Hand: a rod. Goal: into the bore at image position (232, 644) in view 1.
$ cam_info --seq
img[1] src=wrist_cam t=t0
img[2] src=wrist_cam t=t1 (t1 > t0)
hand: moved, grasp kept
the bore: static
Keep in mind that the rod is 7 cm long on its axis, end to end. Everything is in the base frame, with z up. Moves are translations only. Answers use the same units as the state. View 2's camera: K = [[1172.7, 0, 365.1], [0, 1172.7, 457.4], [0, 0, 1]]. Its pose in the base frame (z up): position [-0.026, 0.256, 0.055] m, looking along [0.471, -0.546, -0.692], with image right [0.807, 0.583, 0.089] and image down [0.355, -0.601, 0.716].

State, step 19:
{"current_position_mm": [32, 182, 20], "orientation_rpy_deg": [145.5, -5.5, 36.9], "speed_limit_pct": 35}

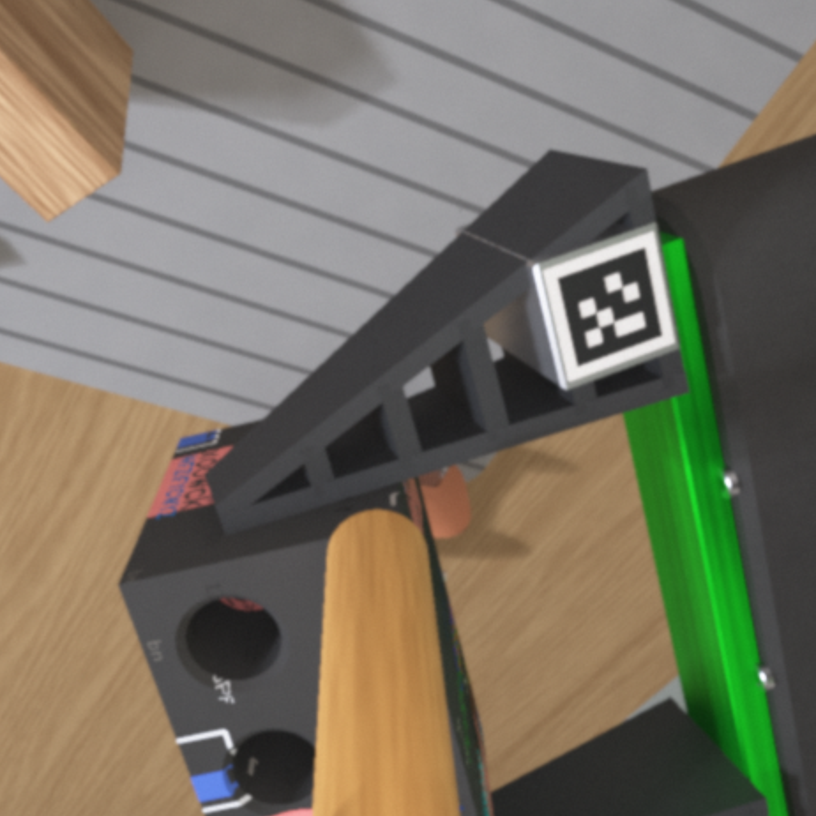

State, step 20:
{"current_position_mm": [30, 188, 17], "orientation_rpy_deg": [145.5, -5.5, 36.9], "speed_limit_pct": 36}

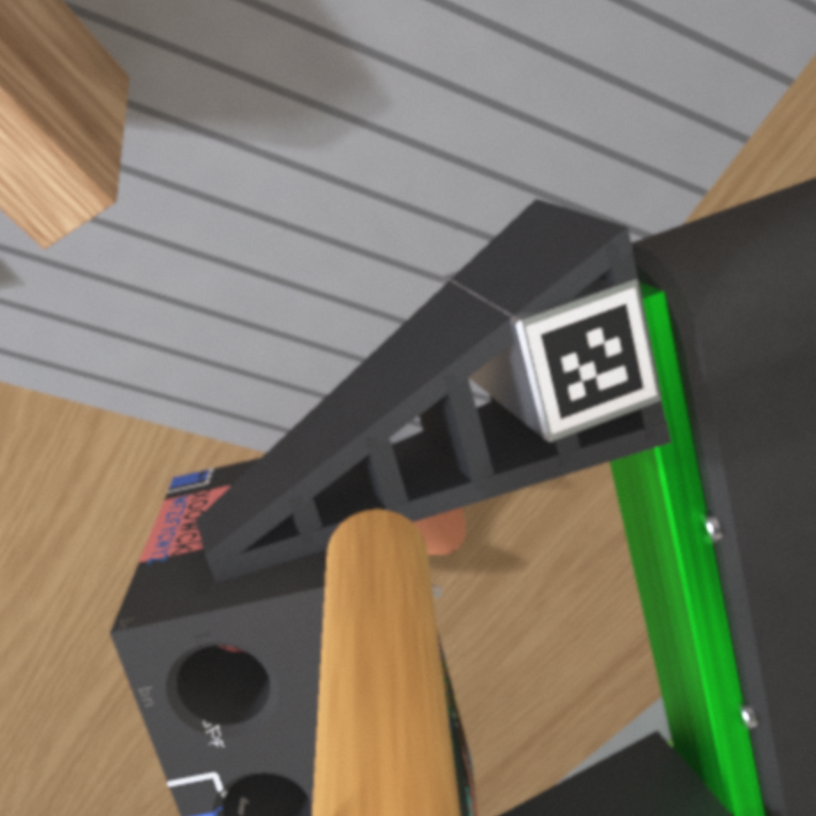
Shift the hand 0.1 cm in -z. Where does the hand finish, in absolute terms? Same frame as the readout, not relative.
[30, 188, 16]
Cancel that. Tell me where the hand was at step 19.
[32, 182, 20]
